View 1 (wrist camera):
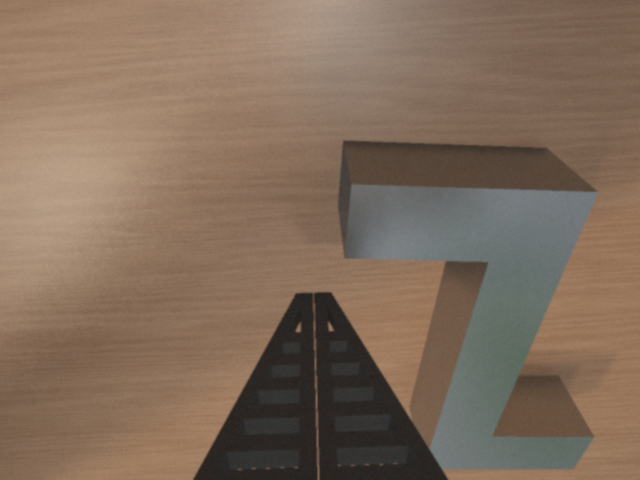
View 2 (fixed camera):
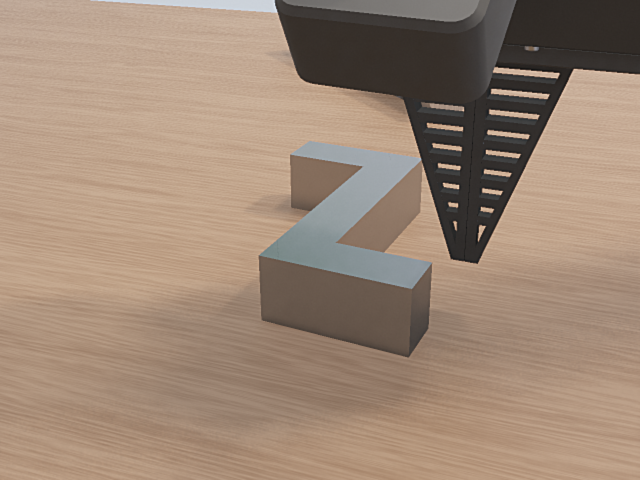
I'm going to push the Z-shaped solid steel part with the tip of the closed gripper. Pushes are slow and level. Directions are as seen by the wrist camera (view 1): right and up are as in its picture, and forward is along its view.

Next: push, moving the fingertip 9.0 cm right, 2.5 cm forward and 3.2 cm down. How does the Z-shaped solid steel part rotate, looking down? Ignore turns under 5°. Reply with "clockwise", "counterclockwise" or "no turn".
no turn

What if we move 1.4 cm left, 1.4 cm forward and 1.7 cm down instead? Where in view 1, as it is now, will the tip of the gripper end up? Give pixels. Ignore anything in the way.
(269, 346)
